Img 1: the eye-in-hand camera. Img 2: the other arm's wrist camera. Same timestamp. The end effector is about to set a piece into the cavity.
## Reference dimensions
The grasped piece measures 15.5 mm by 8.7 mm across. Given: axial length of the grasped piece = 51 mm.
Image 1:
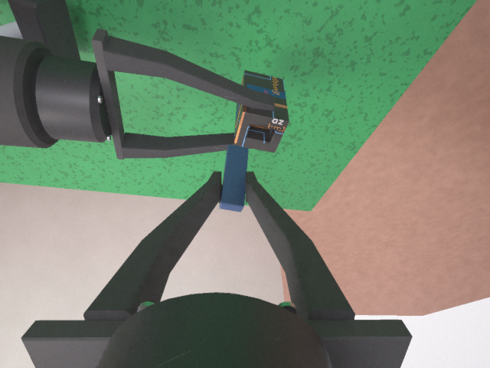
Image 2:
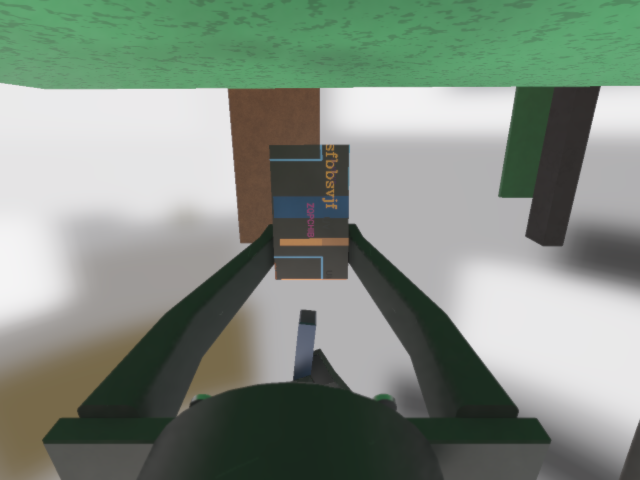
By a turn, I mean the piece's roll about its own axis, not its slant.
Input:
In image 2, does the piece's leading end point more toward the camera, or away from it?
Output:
toward
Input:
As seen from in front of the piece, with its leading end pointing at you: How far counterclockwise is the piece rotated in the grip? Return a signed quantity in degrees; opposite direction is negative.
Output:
13
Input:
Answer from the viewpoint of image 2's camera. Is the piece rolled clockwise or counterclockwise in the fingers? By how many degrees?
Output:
counterclockwise, 13 degrees
